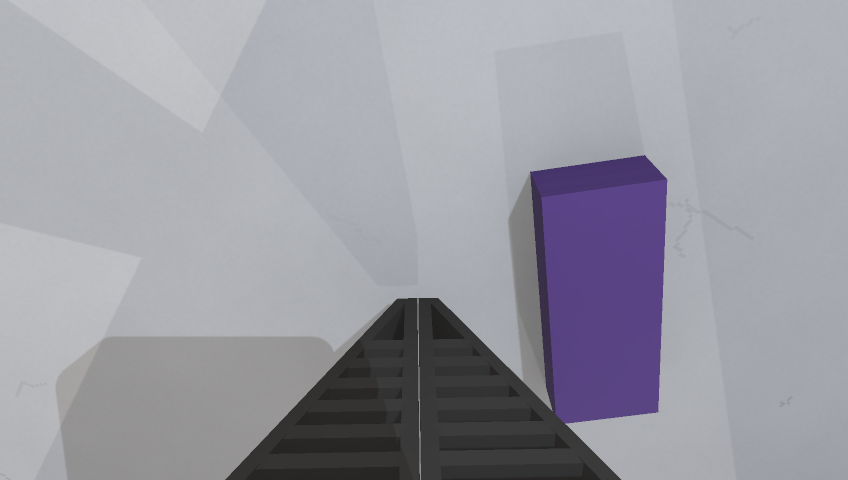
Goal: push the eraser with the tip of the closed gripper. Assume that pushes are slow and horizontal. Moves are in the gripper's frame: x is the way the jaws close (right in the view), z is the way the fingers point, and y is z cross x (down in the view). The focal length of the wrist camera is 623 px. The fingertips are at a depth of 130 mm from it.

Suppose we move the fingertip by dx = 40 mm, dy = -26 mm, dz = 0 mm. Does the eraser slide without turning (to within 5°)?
No

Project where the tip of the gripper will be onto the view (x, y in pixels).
[626, 205]

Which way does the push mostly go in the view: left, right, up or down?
right

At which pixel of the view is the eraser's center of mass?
[597, 298]
